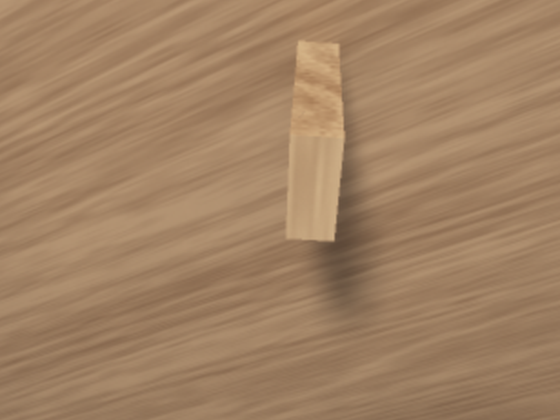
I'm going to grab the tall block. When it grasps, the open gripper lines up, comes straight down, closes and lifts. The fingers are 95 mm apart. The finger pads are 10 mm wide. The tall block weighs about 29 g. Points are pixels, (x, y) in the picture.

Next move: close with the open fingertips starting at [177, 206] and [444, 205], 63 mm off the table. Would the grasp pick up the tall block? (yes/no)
yes
